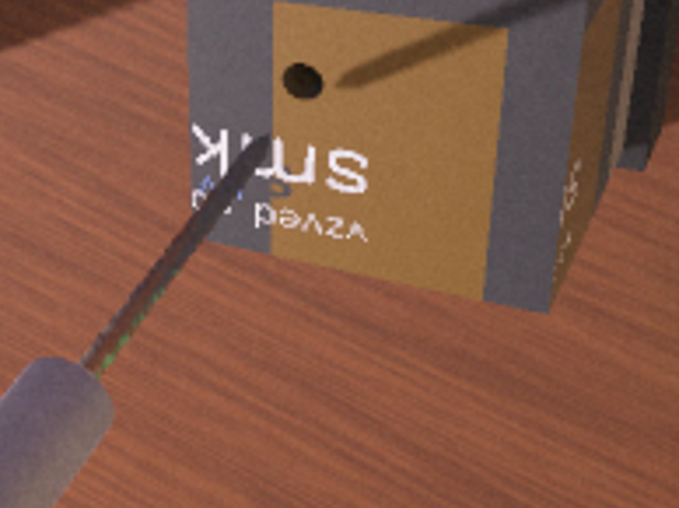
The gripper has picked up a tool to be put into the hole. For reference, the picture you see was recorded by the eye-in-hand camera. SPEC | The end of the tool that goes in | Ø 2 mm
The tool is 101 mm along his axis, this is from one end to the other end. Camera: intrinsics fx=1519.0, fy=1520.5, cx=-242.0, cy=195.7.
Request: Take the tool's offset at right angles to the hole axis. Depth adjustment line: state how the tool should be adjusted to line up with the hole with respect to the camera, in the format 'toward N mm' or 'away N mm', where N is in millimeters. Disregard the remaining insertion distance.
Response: toward 2.6 mm
